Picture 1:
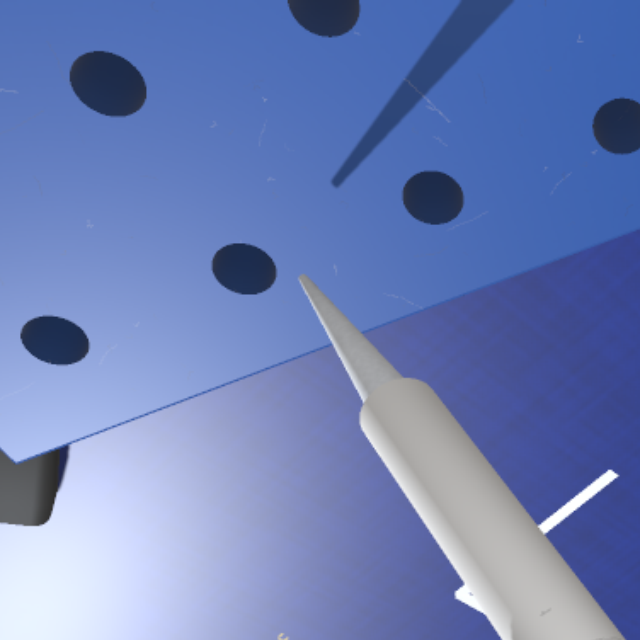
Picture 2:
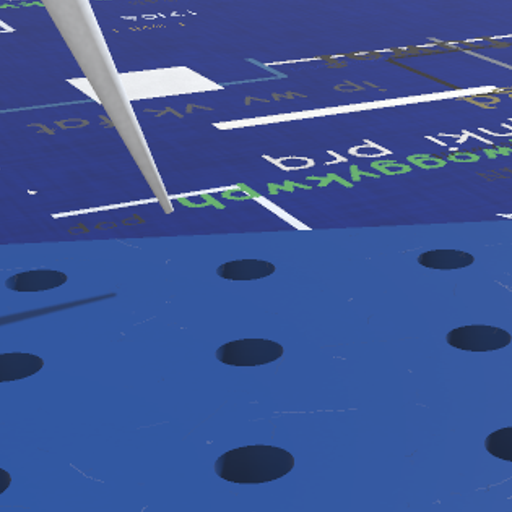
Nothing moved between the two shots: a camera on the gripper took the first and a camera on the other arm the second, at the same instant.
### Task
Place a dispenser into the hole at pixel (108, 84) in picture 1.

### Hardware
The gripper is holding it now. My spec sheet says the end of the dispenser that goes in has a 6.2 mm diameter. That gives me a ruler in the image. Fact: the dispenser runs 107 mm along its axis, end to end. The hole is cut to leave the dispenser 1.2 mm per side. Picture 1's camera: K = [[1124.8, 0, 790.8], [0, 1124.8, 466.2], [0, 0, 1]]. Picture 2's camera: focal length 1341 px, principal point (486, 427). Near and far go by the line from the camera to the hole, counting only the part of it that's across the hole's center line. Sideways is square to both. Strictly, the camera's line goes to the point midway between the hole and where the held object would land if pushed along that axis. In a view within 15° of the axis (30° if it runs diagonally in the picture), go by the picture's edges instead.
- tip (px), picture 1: (303, 278)
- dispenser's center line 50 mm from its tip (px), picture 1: (443, 473)
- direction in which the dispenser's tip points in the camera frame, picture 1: [-0.58, -0.54, 0.61]
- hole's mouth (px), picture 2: (249, 352)
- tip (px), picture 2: (169, 212)
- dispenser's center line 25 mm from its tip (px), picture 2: (86, 43)
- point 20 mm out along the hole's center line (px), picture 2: (237, 200)
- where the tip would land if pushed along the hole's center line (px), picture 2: (176, 273)
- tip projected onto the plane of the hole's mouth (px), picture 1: (308, 245)
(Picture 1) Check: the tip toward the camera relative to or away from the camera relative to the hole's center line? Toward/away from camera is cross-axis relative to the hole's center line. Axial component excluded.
away
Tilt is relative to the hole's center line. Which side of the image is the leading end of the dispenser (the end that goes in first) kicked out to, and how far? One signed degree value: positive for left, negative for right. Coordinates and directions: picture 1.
18.7°
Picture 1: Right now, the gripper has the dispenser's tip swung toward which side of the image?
Left
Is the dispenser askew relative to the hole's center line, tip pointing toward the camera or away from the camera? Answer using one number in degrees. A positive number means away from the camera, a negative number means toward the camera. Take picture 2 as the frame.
-7.4
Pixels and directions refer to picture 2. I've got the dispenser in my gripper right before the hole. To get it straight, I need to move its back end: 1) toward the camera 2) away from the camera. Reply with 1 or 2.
1
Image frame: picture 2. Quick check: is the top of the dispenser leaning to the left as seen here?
Yes.
